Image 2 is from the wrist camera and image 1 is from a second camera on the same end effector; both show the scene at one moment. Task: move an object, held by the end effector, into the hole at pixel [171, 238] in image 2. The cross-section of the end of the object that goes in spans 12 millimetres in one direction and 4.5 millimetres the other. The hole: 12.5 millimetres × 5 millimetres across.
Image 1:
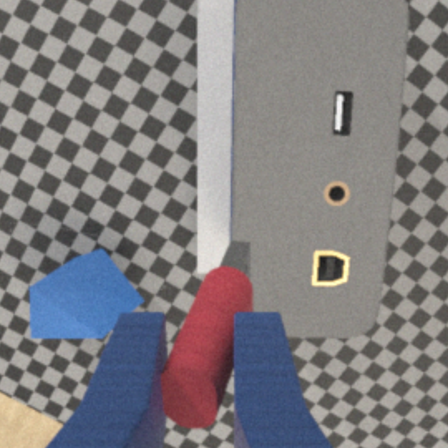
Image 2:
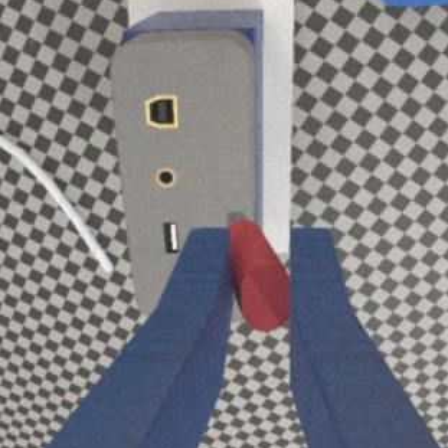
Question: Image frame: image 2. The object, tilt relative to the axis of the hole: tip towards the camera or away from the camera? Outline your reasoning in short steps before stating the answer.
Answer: Tip at [236, 233]
30 mm back along its center line: [255, 274]
If it were straight, that would be at [225, 296]
The difference has a component of 26.1 px towards the camera
At about 3.88 px/mm, that's 26.1 / 3.88 = 6.7 mm
Its back end leans asin(6.7 / 30) = 13° that way, so its tip points away from the camera
Answer: away

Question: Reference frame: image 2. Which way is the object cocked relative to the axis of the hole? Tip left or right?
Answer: left

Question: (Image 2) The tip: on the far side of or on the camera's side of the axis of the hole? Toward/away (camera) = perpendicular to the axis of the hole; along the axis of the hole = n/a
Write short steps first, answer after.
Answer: Image 2: tip at [236, 233], hole at [171, 238]
Image 1: tip at [241, 264], hole at [342, 113]
Let g be the gap along the axis, d the offset away from image 2's camera, and s the offset to the right in image 2
s ≈ 18.6 mm
In image 2 it looks -6.9 mm out along the axis: 0.5 g + 0.87 d - 0.08 s = -6.9
In image 1 it looks 11.6 mm out along the axis: 0.23 g - 0.5 d - 0.84 s = 11.6
Solving: g = 46.6 mm, d = -33.0 mm
Answer: camera's side
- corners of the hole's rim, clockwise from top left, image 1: [334, 90], [353, 91], [350, 136], [332, 135]
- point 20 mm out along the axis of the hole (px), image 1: [354, 128]
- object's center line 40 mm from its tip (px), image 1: [193, 385]
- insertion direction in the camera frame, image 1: [0.00, -0.54, 0.84]
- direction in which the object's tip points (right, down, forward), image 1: [0.22, -0.66, 0.72]
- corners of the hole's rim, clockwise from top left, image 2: [162, 222], [176, 222], [179, 253], [165, 253]
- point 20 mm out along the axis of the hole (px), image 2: [160, 266]
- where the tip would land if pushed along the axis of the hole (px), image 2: [246, 169]
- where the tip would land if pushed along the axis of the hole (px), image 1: [239, 200]

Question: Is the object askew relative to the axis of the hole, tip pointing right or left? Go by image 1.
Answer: right
